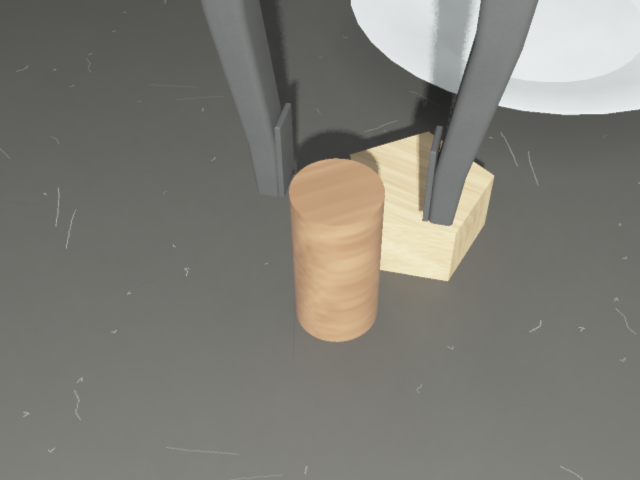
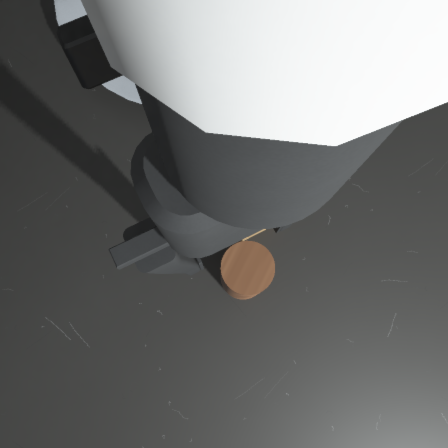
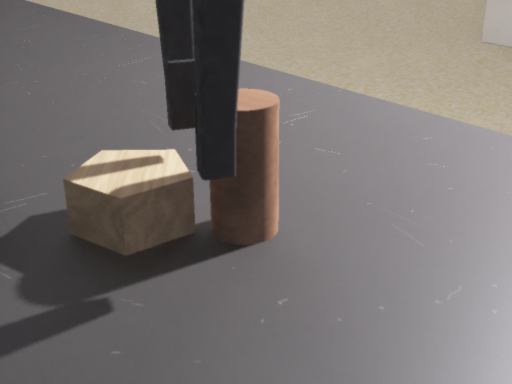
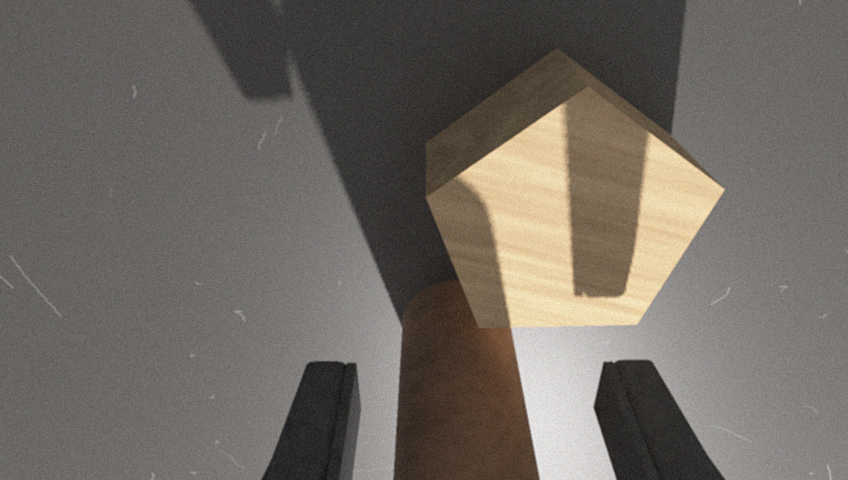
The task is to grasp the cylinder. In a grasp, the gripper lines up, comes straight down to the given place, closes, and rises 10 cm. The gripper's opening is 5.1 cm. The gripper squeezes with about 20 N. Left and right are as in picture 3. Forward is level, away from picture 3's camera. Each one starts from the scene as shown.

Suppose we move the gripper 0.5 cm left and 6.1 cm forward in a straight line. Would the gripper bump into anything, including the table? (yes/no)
yes

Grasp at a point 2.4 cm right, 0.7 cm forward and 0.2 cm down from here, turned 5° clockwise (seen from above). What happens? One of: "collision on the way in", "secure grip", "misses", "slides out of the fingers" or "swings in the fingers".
secure grip

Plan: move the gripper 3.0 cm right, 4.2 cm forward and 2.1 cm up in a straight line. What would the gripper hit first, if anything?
The cylinder

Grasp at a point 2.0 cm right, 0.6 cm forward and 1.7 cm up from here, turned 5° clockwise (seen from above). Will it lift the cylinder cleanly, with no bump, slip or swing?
Yes.

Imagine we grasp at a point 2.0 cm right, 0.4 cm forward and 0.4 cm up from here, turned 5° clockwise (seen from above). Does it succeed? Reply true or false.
true

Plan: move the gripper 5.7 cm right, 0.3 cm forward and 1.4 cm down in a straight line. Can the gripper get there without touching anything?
Yes

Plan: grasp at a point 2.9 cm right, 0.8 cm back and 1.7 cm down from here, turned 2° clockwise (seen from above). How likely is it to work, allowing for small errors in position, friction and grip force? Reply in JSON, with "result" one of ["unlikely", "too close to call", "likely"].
{"result": "unlikely"}

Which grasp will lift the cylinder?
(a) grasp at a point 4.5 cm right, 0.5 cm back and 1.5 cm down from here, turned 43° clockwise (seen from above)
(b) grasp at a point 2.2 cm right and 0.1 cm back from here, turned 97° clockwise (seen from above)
(b)

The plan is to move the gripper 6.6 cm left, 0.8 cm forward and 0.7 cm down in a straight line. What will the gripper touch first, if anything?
Nothing

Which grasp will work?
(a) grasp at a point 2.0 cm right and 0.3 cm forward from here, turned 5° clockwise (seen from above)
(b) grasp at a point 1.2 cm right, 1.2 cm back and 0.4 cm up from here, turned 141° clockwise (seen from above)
(a)
